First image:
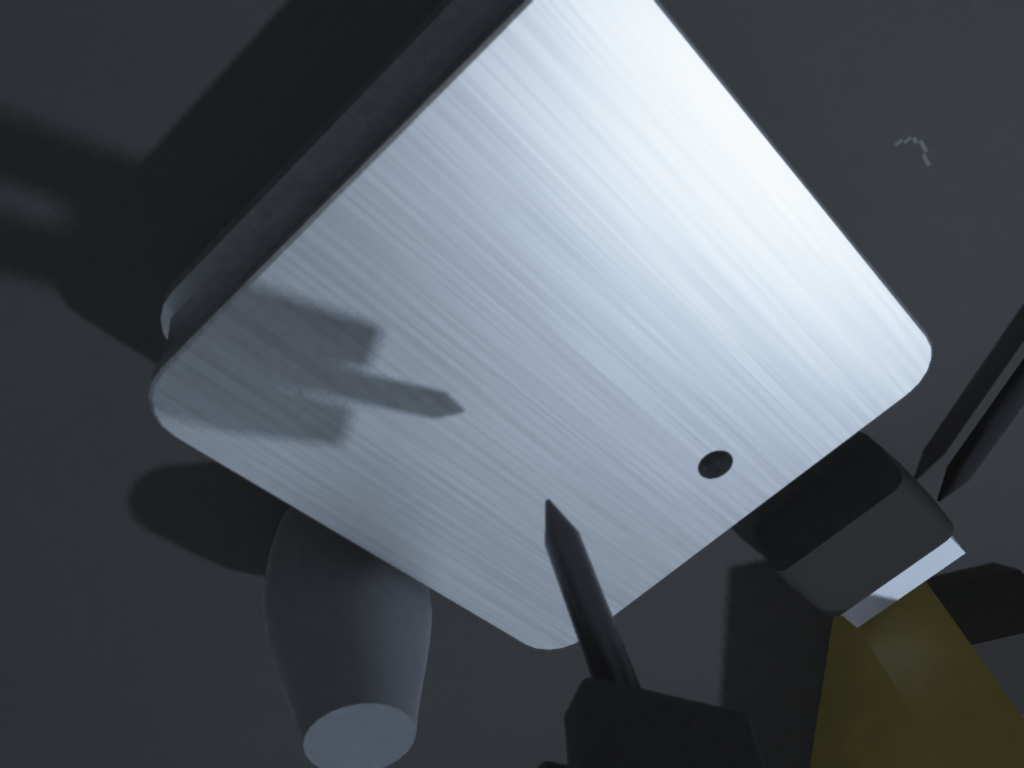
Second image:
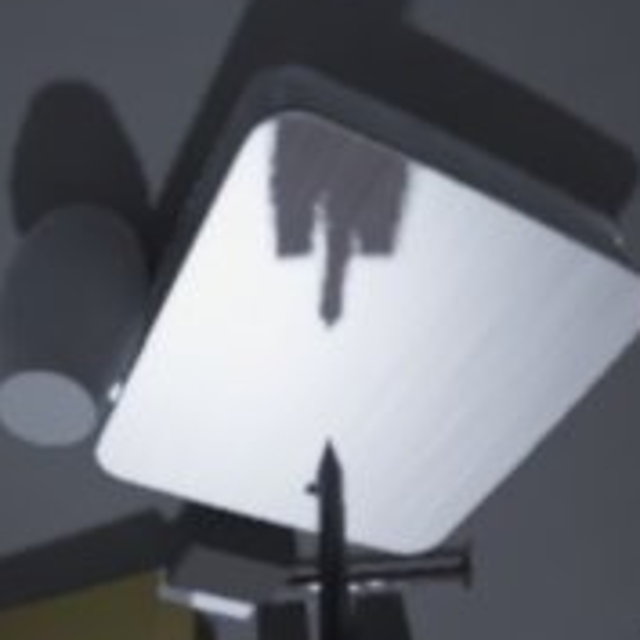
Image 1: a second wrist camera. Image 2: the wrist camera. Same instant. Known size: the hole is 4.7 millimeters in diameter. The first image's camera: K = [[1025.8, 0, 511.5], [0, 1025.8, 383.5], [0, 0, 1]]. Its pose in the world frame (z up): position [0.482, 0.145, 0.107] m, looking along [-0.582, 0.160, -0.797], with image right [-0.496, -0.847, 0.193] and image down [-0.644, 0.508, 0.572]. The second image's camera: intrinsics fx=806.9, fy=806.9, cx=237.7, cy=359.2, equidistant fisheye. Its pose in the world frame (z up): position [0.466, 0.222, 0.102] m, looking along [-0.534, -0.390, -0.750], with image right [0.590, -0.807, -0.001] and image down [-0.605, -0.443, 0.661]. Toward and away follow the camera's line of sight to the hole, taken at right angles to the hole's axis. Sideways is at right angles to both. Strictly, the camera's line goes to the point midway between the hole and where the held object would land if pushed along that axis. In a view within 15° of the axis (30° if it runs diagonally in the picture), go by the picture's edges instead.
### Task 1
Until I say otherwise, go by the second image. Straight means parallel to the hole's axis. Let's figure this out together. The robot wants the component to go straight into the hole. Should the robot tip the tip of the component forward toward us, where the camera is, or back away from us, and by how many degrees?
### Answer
Back away from us, 4 degrees.
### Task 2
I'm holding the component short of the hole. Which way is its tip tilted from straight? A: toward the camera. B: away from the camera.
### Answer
A
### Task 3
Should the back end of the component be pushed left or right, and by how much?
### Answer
Right, 3°
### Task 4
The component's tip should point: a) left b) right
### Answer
a
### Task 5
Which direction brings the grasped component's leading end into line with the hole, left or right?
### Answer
left
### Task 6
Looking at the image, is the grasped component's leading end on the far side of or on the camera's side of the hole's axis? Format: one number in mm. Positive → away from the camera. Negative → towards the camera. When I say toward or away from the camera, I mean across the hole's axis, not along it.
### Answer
-26
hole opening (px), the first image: (715, 464)
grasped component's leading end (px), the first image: (547, 501)
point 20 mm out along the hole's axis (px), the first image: (778, 579)
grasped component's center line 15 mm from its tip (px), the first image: (588, 610)
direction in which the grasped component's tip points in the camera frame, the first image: [-0.24, -0.62, 0.75]
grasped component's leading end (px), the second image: (328, 437)
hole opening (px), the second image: (316, 488)
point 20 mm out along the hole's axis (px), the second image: (324, 587)
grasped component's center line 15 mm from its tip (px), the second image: (332, 530)
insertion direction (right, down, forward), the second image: [0.00, -0.66, 0.75]
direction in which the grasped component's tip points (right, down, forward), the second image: [0.04, -0.71, 0.70]
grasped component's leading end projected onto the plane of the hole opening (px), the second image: (321, 373)
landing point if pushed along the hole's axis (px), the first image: (523, 428)
